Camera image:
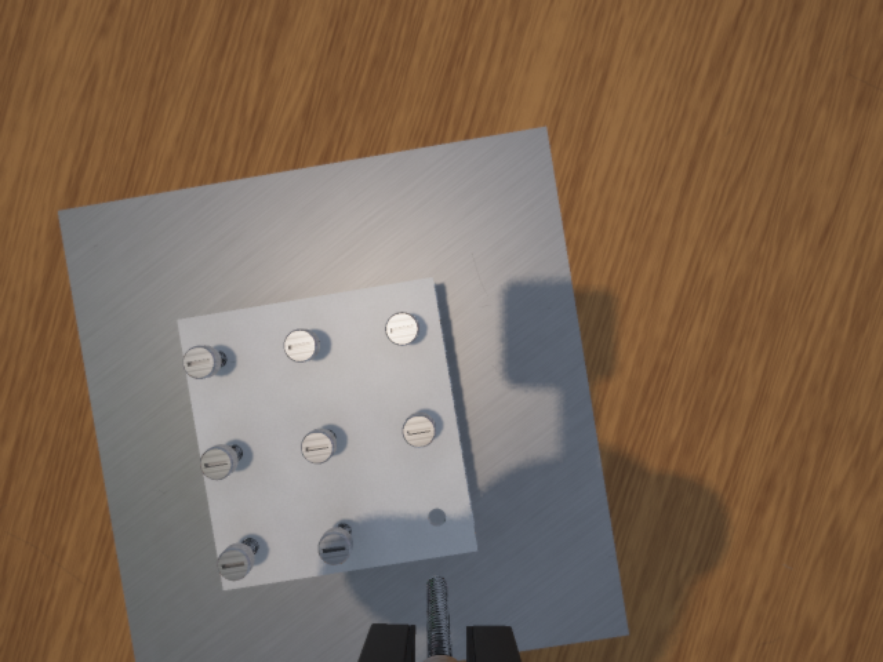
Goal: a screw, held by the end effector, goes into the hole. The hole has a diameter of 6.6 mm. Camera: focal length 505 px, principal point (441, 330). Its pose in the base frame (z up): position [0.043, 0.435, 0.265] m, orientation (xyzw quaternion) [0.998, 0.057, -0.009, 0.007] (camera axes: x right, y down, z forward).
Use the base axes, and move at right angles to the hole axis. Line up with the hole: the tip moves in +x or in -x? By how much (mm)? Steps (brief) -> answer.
Move right ≈ -1.3 mm, along [1.00, 0.05, 0.00]
Move away from the camera ≈ -3.7 mm, along [0.05, -1.00, 0.00]
x: -1.3 × 1.0 + -3.7 × 0.05 = -1.5 mm
Answer: -x, 1.5 mm
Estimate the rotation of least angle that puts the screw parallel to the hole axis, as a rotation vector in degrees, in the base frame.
[-7, -4, 0]
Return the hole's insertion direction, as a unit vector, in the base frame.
[0.00, 0.00, -1.00]
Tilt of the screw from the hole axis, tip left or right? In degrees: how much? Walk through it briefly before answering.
Tip at (436, 584)
20 mm back along its center line: (438, 637)
If it were straight, that would be at (434, 626)
The difference has a component of 5.0 px right
At about 4.09 px/mm, that's 5.0 / 4.09 = 1.2 mm
Its back end leans asin(1.2 / 20) = 3° that way, so its tip points left
Answer: left, 3 degrees
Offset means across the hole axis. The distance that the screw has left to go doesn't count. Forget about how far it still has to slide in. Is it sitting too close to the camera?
No
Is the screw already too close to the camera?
No
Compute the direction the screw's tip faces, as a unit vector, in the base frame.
[-0.07, 0.13, -0.99]
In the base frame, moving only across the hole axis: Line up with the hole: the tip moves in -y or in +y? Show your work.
Move right ≈ -1.3 mm, along [1.00, 0.05, 0.00]
Move away from the camera ≈ -3.7 mm, along [0.05, -1.00, 0.00]
y: -1.3 × 0.05 + -3.7 × -1.0 = 3.6 mm
Answer: +y
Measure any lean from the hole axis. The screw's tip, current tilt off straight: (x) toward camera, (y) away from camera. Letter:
x
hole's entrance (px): (437, 517)
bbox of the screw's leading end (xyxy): [426, 575, 447, 593]
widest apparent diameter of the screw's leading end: 20 px
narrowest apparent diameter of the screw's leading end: 19 px
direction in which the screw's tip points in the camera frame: [-0.03, -0.15, 0.99]
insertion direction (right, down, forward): [0.02, -0.01, 1.00]
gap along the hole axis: 40.0 mm
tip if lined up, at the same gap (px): (433, 571)
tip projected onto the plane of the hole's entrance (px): (440, 527)
